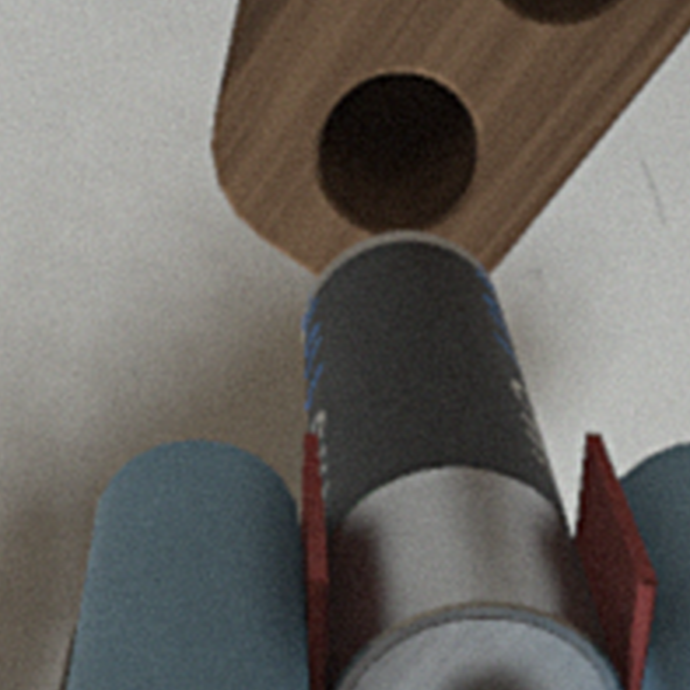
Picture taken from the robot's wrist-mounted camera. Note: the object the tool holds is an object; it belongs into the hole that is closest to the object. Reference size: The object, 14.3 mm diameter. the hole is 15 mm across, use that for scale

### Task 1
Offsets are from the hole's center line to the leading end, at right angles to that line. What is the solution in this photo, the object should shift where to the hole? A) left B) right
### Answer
B
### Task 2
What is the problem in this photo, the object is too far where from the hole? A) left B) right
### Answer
A
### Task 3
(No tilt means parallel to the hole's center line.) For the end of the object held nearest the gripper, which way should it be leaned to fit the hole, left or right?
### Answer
left
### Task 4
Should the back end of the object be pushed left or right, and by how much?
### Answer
Left, 2°
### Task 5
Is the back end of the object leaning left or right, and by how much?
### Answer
Right, 2°
